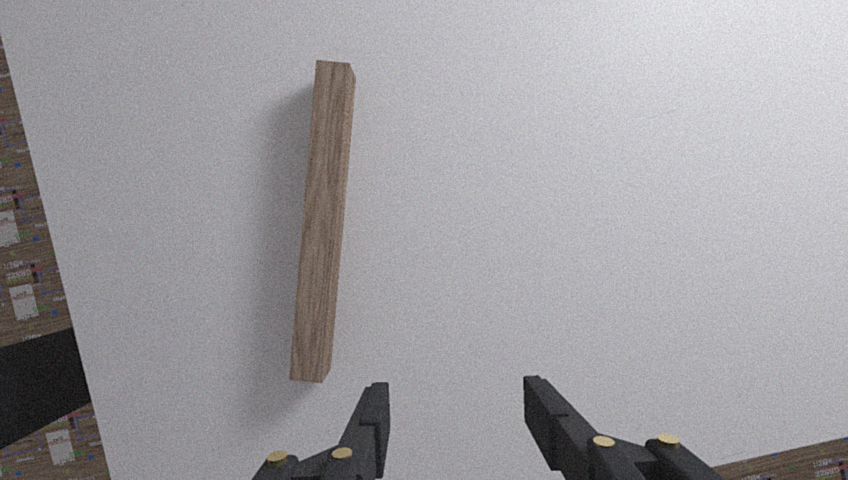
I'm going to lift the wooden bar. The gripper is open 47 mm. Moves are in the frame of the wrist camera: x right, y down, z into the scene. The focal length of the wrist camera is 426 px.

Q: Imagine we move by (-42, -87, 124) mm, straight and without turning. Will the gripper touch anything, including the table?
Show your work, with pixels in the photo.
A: Path of the gripper's tip: (456, 402) to (376, 192)
Height above the table: 184 mm to 58 mm
Nothing is in the way.
Answer: No.

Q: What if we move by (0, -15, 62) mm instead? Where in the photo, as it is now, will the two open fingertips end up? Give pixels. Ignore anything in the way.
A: (399, 326) and (494, 322)

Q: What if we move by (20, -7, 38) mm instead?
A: (441, 355) and (548, 351)

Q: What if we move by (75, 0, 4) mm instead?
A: (597, 400) and (726, 395)

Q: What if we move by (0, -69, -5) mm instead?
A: (388, 207) and (526, 201)

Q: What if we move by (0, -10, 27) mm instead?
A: (394, 356) and (507, 351)

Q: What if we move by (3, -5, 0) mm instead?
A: (398, 391) and (531, 385)
